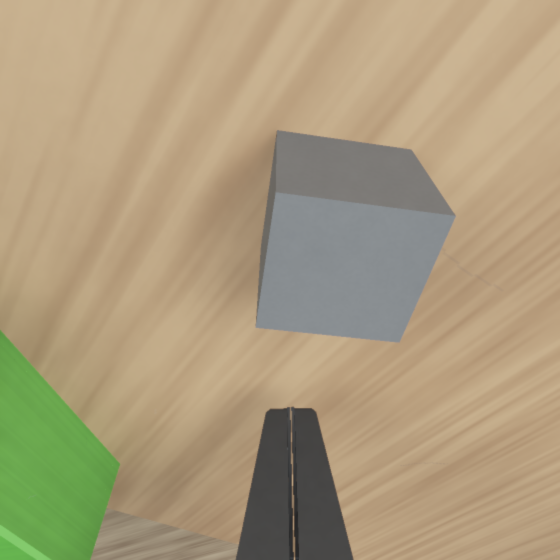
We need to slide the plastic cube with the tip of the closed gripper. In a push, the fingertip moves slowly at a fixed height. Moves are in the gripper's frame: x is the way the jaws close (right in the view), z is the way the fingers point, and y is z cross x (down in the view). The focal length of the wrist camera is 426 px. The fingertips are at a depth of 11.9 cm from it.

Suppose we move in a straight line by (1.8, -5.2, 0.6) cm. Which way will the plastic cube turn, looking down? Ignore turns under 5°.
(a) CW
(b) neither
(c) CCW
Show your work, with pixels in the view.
The push goes from (290, 414) to (376, 257).
In the view, it goes mostly up.
The center of mass is at (337, 234).
The push's line passes right of the center of mass.
Pushing up, right of the center of mass, turns it counterclockwise.
Answer: c

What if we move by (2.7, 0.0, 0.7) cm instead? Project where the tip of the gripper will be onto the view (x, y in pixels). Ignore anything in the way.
(384, 391)

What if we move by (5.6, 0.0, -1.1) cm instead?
(507, 450)
